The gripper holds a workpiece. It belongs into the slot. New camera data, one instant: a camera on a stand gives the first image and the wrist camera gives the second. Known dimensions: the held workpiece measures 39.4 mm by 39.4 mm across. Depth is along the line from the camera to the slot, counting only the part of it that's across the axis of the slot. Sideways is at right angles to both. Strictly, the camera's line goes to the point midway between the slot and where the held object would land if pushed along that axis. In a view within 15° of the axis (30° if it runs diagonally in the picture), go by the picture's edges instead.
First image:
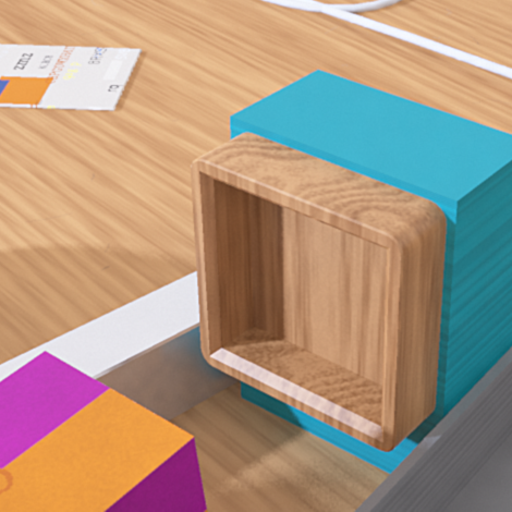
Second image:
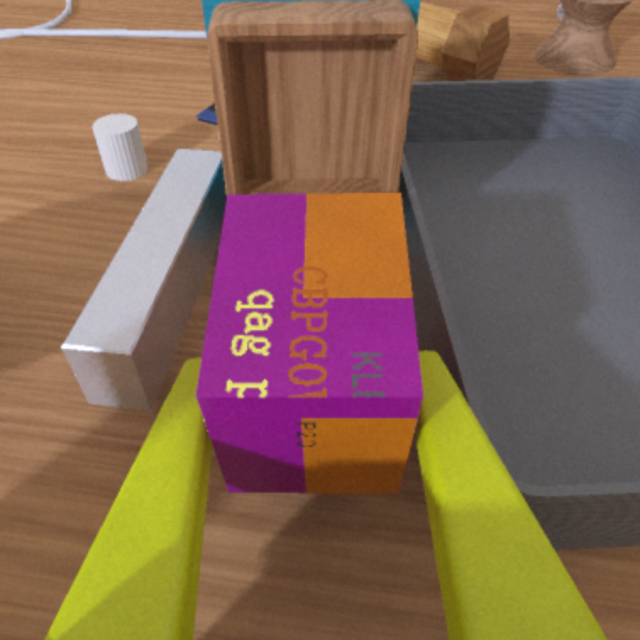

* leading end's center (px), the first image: [133, 468]
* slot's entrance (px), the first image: [291, 307]
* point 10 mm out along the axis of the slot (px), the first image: [260, 329]
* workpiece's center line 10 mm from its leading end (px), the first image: [93, 501]
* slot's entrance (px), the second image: [312, 130]
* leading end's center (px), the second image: [315, 259]
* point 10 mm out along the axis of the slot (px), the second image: [313, 147]
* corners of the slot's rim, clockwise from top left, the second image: [226, 44], [399, 42], [382, 199], [242, 201]
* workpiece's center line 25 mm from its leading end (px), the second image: [313, 334]
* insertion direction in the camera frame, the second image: [-0.02, -0.78, 0.62]
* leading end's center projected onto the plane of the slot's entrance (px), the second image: [311, 165]
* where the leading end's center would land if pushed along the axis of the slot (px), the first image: [290, 347]
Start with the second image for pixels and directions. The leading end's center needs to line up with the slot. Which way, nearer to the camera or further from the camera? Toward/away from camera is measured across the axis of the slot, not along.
nearer
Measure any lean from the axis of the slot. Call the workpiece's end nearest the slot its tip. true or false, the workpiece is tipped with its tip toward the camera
true
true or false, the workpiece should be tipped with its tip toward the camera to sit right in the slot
false
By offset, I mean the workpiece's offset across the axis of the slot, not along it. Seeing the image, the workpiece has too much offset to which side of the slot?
The left
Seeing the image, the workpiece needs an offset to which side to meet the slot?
The right
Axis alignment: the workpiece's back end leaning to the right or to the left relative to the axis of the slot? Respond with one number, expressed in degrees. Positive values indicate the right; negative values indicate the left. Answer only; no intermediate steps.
-2.6
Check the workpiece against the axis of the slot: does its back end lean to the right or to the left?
left
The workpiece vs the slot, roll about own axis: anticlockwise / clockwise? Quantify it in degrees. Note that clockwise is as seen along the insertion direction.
1.3° anticlockwise
